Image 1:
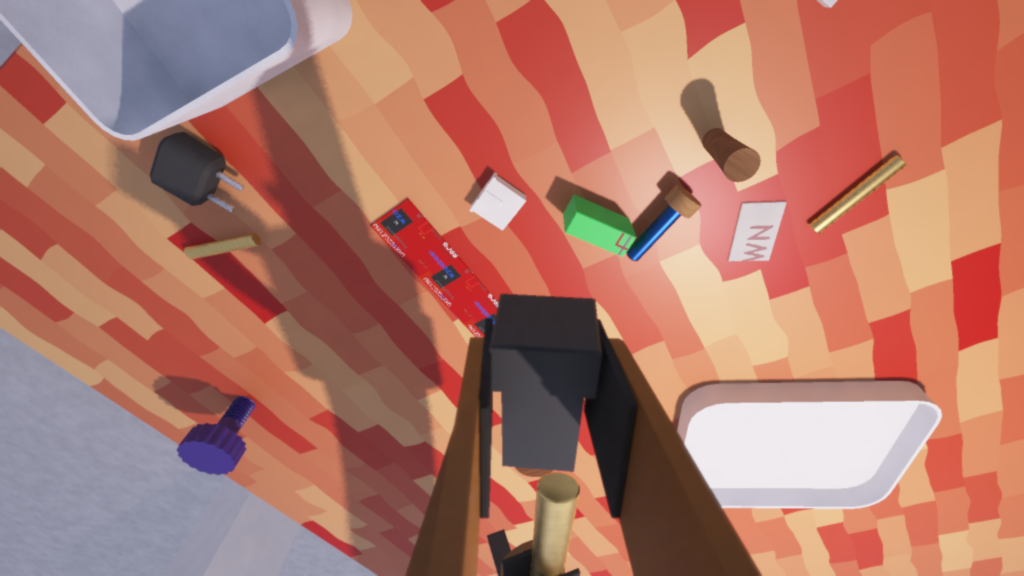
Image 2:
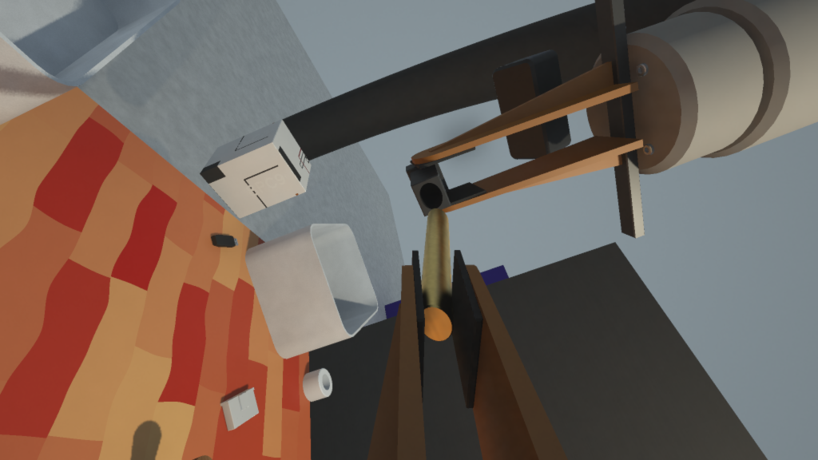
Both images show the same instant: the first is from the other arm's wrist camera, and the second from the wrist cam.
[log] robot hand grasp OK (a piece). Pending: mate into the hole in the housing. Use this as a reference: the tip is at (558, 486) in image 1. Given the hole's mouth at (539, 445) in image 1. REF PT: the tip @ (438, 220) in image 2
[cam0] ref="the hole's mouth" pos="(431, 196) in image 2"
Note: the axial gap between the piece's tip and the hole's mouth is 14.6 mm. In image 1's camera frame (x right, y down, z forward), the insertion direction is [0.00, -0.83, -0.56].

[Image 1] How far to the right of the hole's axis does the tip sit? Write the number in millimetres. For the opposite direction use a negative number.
+4.8
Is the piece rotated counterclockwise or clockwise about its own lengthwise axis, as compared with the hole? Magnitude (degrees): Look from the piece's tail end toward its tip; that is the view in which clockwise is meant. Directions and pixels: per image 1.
3° clockwise
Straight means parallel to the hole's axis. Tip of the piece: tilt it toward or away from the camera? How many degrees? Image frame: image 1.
Away, 5°
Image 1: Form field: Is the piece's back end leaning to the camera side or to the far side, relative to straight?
The back end leans 5° to the far side.
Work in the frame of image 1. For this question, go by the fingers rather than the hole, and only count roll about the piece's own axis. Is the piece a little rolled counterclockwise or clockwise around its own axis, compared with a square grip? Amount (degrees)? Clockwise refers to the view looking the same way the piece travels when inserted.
21° counterclockwise
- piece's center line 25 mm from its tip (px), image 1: (552, 533)
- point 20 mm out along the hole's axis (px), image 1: (535, 499)
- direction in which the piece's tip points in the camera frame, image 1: [0.00, -0.77, -0.64]
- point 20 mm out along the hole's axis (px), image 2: (434, 213)
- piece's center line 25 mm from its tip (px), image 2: (437, 252)
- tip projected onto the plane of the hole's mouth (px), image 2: (435, 207)
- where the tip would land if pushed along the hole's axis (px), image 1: (562, 445)
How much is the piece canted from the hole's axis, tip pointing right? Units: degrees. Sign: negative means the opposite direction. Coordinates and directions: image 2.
+5
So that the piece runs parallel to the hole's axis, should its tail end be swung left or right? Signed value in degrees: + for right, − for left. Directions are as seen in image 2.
+5
